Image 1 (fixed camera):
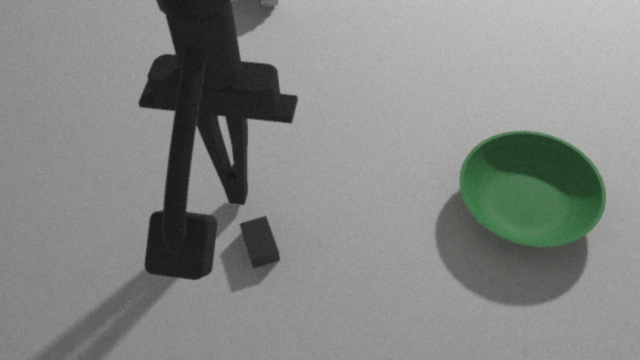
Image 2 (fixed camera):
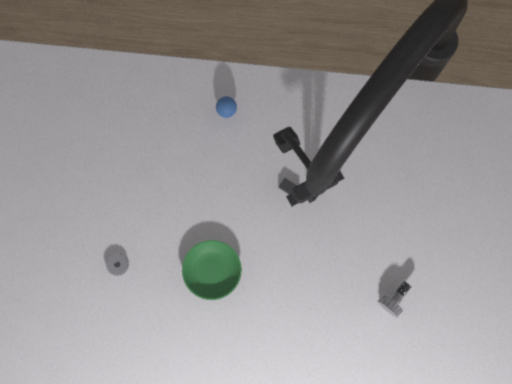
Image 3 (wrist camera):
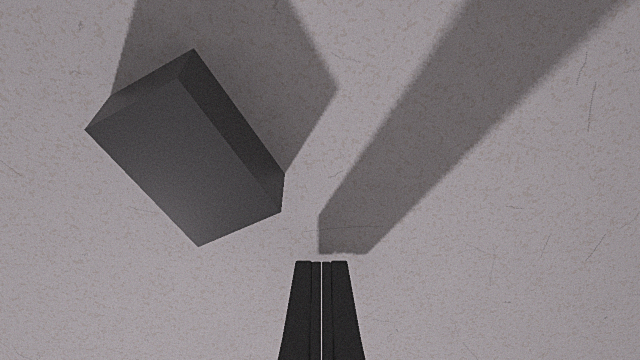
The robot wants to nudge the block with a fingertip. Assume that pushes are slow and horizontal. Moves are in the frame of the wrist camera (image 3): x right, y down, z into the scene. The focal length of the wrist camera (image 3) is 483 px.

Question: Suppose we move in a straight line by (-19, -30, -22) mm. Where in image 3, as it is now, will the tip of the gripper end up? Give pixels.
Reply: (233, 164)

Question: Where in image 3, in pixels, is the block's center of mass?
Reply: (196, 154)

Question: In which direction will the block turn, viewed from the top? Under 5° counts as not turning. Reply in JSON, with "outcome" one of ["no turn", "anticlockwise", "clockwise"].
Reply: {"outcome": "anticlockwise"}
